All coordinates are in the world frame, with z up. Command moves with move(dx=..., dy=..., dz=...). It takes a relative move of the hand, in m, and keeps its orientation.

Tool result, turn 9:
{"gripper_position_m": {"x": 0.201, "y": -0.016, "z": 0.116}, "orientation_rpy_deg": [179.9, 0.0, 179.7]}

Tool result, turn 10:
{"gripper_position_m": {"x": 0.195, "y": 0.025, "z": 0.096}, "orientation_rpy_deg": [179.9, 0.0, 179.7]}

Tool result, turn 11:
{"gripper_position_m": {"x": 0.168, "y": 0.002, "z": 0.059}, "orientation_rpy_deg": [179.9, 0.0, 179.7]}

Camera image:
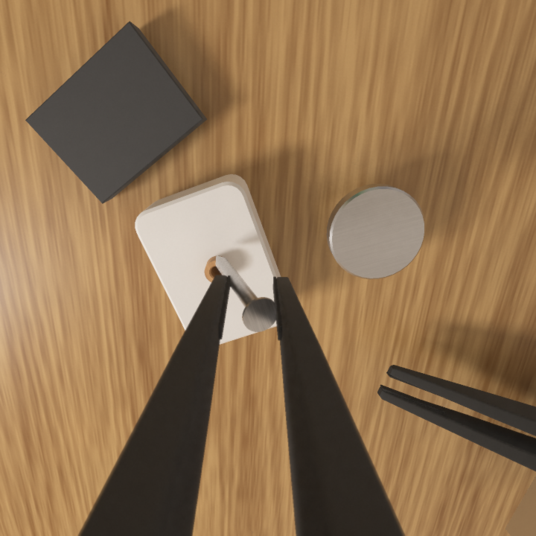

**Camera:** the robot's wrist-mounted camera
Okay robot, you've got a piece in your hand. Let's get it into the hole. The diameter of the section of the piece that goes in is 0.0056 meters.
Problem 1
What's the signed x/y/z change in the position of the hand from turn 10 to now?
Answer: {"x": -0.027, "y": -0.023, "z": -0.037}
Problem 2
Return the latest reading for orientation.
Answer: [179.9, 0.0, 179.7]
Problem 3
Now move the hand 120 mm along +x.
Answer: move(dx=0.120, dy=0.000, dz=0.000)
